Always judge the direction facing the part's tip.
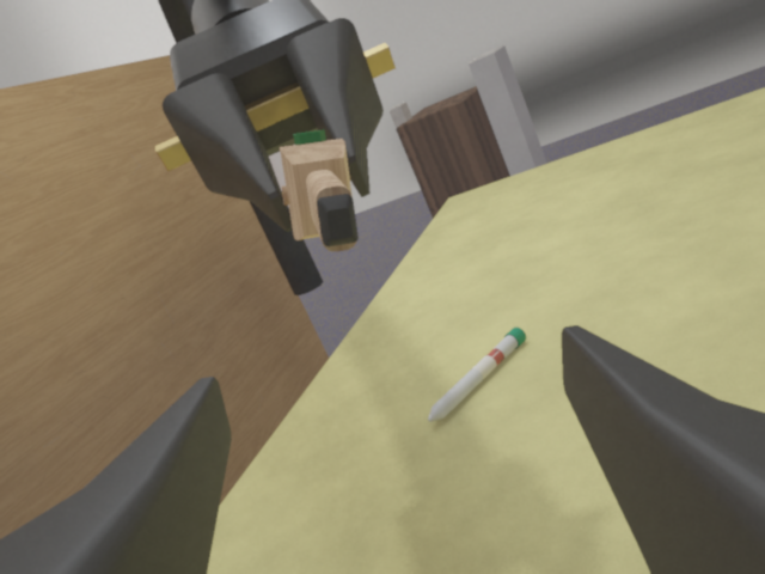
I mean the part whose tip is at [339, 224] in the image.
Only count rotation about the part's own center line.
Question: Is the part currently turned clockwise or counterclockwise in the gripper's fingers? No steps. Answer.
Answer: Clockwise
